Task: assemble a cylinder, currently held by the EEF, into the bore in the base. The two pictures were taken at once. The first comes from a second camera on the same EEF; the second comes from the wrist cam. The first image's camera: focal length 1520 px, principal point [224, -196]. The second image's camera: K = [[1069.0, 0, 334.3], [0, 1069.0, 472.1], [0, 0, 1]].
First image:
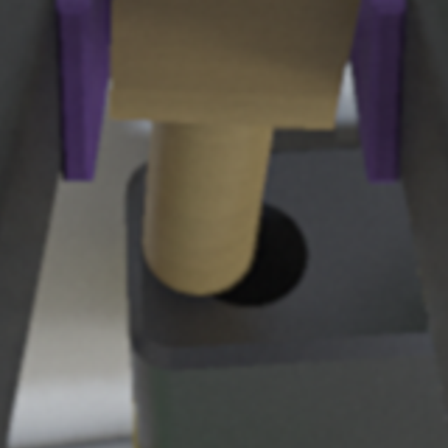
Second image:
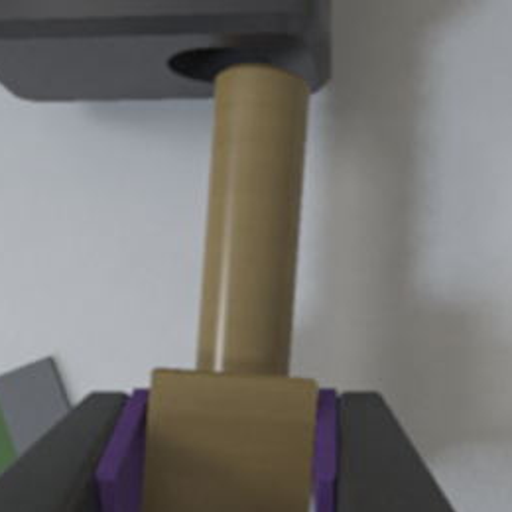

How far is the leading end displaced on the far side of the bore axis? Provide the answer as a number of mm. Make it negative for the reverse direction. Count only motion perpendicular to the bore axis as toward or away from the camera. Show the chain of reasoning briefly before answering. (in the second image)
The second image: leading end at [263, 79], bore at [219, 66]
The first image: leading end at [197, 246], bore at [249, 253]
Let g be the gap along the axis, d the offset away from the second image's camera, and s the offset to the right in the second image
s ≈ 5.0 mm
In the second image it looks 1.3 mm out along the axis: 0.94 g + 0.33 d - 0.01 s = 1.3
In the first image it looks 0.5 mm out along the axis: 0.5 g + 0.86 d + 0.05 s = 0.5
Solving: g = 1.7 mm, d = -0.7 mm
Final answer: -0.7
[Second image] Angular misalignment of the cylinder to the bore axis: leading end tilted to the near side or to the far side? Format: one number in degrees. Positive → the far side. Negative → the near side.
+1
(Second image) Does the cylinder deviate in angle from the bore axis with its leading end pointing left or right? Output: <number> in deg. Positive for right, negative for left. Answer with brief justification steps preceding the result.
Leading end at [263, 79]
30 mm back along its center line: [244, 343]
If it were straight, that would be at [264, 344]
The difference has a component of 19.7 px left
At about 8.81 px/mm, that's 19.7 / 8.81 = 2.2 mm
Its tail end leans asin(2.2 / 30) = 4° that way, so its leading end points right
Final answer: +4
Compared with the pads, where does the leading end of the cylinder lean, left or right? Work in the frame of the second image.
Right
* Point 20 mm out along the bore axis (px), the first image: [251, 136]
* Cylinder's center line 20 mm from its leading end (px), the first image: [210, 132]
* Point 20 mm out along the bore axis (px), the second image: [219, 243]
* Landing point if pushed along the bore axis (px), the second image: [263, 65]
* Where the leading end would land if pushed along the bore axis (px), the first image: [197, 254]
